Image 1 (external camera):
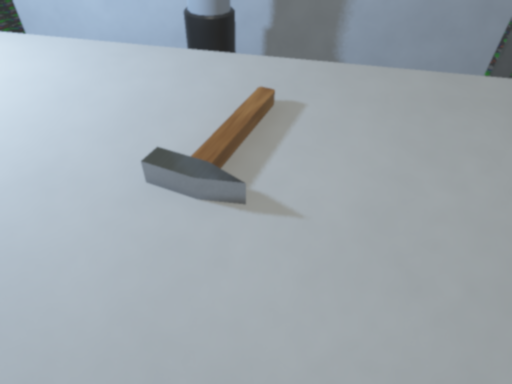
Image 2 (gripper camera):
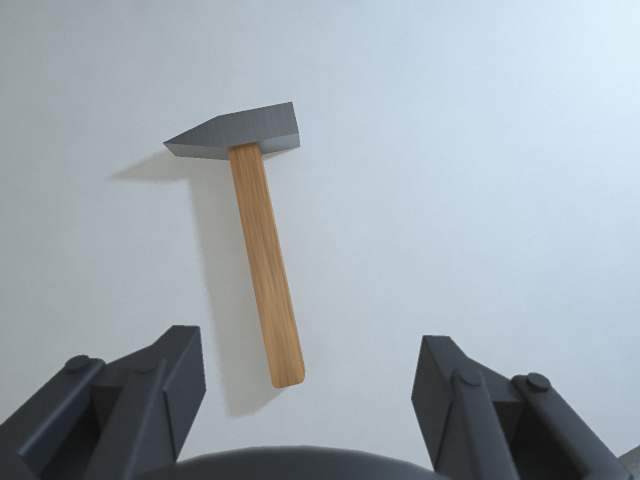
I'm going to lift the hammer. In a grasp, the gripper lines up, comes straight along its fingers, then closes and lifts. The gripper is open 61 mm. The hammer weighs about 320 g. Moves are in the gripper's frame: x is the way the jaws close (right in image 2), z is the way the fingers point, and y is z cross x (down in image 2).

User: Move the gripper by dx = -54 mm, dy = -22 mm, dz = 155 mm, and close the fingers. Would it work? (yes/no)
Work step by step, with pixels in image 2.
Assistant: Open fingertips: [192, 173] and [283, 177]
Their height above the table: 13 mm
Way in: clear.
The fingers overlap it by 12 mm from their tips.
Width at the pads: 23 mm
Once gripped, the pads press on it head-on.
Weight: about 320 g
Center of mass: [248, 147]
The pads can hold that.
Answer: yes
